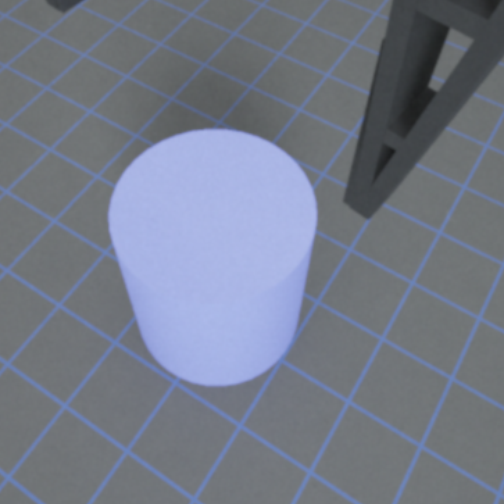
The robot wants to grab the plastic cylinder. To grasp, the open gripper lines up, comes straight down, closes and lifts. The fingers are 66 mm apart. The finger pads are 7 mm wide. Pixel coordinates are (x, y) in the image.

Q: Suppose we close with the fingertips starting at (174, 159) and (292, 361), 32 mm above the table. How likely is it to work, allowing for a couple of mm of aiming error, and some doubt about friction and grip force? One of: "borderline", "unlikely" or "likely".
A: likely
